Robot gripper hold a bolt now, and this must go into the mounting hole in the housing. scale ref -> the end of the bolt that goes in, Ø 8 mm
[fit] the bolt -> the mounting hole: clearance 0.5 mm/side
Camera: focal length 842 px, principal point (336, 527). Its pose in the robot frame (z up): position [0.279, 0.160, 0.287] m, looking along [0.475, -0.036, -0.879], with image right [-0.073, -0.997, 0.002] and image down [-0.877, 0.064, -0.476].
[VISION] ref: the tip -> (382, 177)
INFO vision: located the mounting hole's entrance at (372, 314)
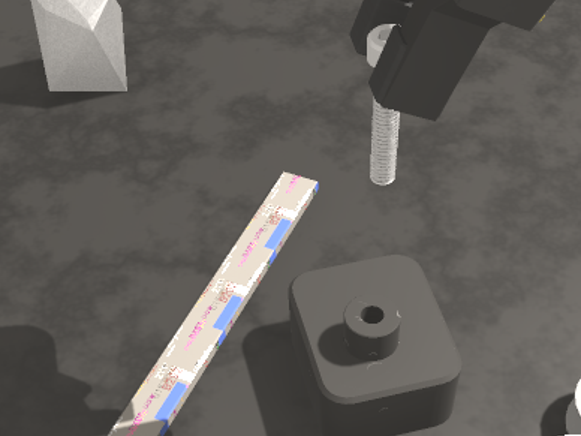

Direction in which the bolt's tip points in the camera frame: [0.00, 0.48, 0.88]
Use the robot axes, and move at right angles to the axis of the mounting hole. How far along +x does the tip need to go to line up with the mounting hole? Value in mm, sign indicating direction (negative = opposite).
3.5
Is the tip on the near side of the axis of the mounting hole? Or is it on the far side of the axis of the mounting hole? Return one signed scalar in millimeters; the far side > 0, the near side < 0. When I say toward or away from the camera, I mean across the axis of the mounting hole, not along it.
-3.5
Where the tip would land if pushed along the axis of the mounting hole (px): (374, 321)
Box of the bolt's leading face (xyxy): [370, 168, 394, 185]
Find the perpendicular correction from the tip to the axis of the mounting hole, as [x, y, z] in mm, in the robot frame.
[3.5, 0.3, 0.0]
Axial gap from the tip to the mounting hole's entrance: 65.1 mm
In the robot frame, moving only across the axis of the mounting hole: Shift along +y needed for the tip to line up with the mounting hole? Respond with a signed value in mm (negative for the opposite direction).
0.3
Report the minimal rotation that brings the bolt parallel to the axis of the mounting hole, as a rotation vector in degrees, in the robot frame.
[0, 0, 0]
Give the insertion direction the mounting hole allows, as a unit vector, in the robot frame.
[0.00, 0.00, -1.00]
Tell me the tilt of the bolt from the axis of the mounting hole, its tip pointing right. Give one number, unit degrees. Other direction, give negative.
0
